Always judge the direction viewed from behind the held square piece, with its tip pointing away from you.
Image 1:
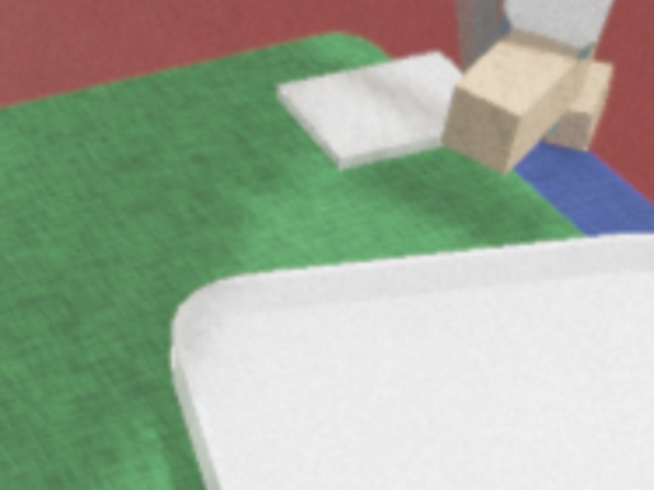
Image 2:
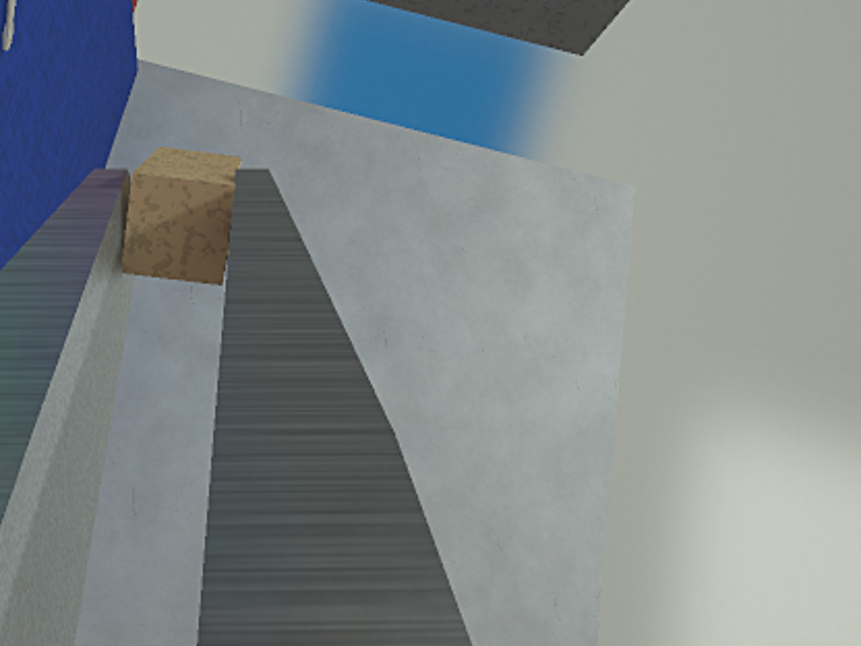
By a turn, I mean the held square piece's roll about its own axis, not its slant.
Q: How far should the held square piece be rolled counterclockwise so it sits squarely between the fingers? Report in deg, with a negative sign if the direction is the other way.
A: +7.4

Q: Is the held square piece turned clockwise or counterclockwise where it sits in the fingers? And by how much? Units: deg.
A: Clockwise, 7.4 degrees
